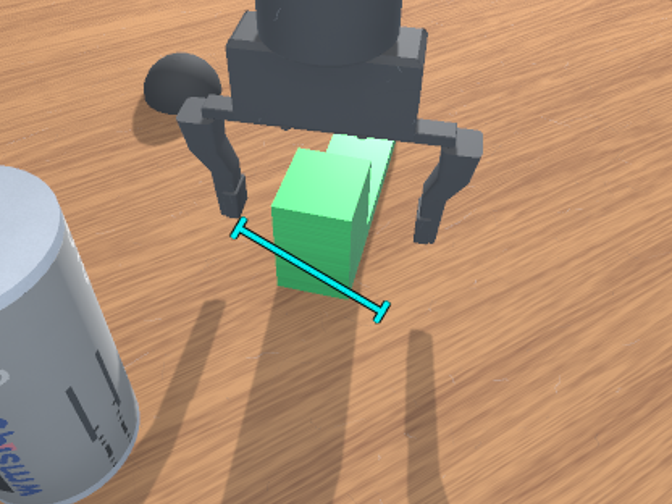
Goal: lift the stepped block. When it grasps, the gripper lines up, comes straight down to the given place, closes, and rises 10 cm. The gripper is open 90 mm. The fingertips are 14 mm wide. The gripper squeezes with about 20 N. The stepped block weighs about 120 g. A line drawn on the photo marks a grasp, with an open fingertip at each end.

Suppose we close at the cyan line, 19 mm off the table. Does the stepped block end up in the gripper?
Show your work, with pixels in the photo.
Open fingertips: (238, 227) and (381, 311)
Way in: clear.
The fingers overlap it by 39 mm from their tips.
They meet a corner or a slope.
That's too steep for friction to hold.
Answer: No.
